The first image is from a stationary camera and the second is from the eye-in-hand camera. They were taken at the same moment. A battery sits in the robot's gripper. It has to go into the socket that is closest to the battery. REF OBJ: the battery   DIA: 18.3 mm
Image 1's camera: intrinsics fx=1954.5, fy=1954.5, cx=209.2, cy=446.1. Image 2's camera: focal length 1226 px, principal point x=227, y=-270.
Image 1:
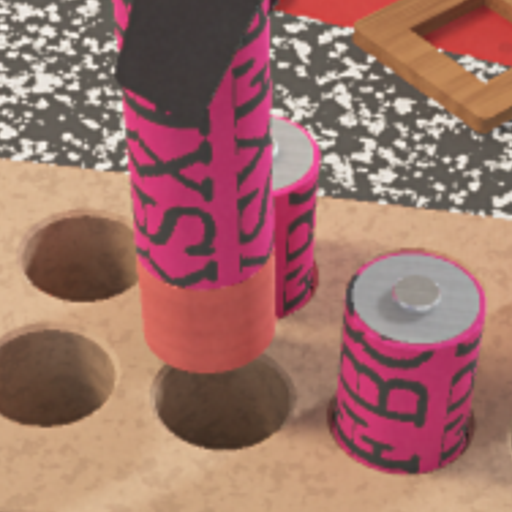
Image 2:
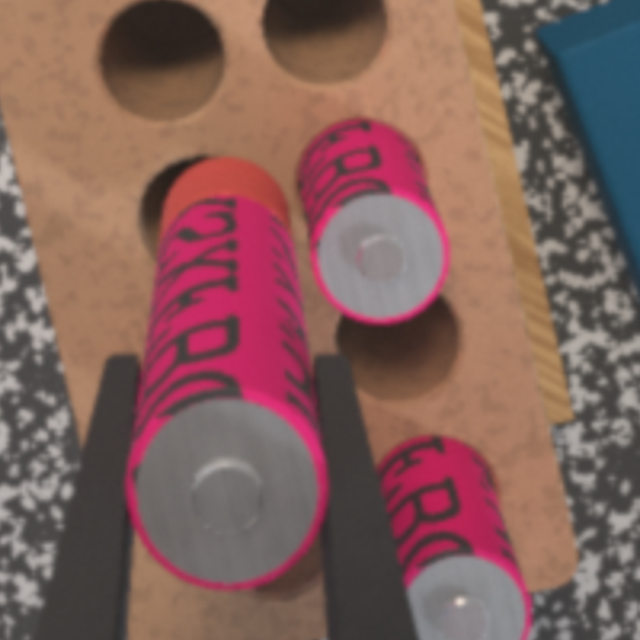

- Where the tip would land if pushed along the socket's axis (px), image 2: x=226, y=196
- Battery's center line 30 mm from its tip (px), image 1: x=199, y=156
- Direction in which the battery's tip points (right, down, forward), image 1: [0.04, 0.68, 0.73]
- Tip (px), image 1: x=209, y=328
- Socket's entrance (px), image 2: x=199, y=221
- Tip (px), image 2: x=226, y=220

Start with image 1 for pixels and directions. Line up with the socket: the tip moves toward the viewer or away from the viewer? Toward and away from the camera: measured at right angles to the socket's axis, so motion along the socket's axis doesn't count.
Toward

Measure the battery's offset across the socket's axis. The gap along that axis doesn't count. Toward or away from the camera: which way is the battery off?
Away from the camera
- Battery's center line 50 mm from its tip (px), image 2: x=227, y=403
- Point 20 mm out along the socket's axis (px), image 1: x=225, y=292
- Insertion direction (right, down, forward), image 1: [-0.01, 0.66, 0.75]
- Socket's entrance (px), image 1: x=222, y=396
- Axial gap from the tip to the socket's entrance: 8.2 mm
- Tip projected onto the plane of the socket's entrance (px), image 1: x=208, y=369

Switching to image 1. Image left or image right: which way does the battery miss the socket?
Image left

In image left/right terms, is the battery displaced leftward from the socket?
Yes

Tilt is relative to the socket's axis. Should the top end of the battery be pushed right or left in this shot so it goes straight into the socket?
Right.
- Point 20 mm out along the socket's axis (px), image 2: x=196, y=286

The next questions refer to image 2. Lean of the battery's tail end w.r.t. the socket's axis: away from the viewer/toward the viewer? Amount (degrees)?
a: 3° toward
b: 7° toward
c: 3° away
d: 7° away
a

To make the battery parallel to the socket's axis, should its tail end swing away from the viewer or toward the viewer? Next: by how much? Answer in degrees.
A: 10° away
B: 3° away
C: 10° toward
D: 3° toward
B
